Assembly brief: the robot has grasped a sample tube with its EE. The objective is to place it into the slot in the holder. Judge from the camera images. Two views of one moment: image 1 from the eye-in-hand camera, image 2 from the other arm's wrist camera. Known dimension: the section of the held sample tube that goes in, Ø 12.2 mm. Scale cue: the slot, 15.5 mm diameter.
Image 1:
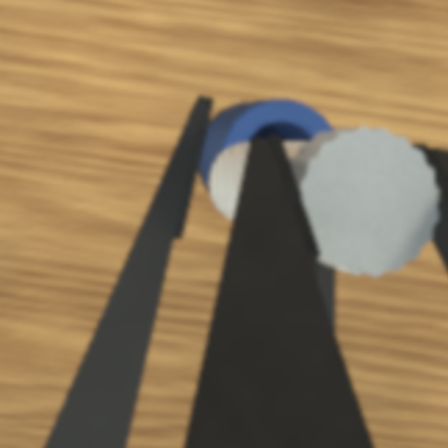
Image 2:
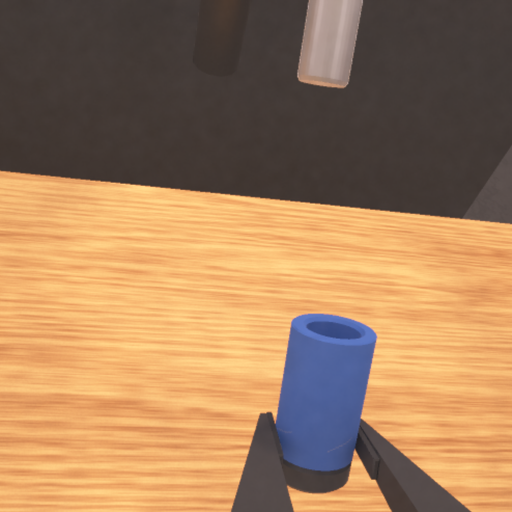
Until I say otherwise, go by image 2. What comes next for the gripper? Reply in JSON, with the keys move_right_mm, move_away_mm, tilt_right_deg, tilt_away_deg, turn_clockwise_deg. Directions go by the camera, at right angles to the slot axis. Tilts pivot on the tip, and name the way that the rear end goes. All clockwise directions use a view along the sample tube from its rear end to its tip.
{"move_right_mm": 13.3, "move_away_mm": 8.1, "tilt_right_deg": -1, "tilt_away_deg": -1, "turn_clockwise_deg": 0}
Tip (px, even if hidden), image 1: [247, 182]
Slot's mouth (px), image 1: [282, 162]
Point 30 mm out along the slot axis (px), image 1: [309, 166]
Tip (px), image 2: [321, 83]
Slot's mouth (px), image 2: [334, 327]
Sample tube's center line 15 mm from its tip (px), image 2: [333, 15]
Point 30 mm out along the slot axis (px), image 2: [353, 220]
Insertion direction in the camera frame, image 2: [-0.13, 0.95, 0.29]
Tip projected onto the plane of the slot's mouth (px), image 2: [284, 328]
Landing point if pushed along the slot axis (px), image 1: [203, 170]

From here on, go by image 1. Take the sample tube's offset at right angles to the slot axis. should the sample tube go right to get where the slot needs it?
yes

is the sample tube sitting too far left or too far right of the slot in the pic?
too far left
